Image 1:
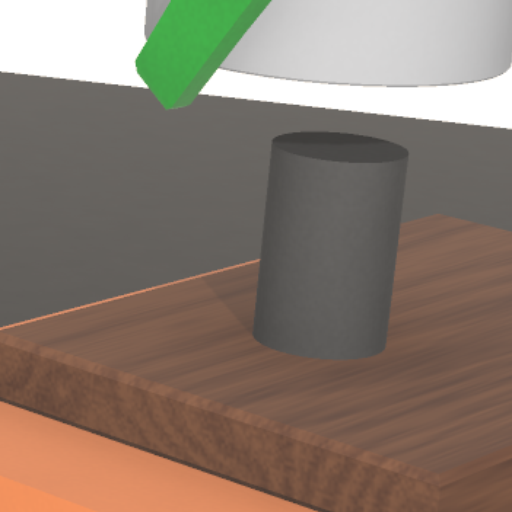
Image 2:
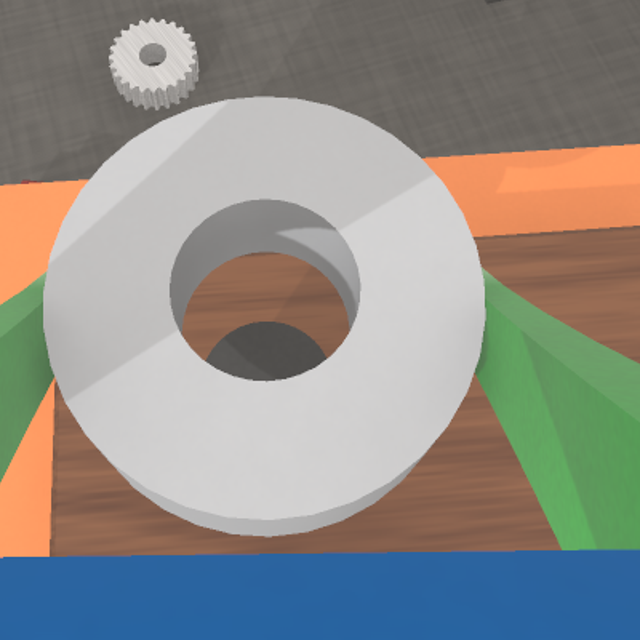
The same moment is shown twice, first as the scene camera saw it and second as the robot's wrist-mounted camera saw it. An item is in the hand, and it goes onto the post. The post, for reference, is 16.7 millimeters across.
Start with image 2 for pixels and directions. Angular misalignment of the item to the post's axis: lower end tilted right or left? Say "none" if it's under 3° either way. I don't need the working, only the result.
none

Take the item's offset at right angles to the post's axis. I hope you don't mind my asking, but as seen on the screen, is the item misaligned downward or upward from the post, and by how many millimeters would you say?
Upward, 3.7 mm
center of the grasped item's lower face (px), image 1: (326, 49)
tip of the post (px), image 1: (340, 146)
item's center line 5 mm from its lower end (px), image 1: (330, 8)
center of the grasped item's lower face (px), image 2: (265, 330)
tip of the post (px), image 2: (266, 386)
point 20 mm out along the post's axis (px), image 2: (266, 340)
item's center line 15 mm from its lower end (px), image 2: (265, 286)
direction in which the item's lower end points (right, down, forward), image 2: [-0.02, 0.45, 0.89]
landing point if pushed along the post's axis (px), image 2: (266, 356)
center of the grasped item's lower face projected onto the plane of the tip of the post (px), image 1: (316, 140)

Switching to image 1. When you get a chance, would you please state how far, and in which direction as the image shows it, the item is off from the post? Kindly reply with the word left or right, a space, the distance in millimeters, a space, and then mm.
left 3.0 mm
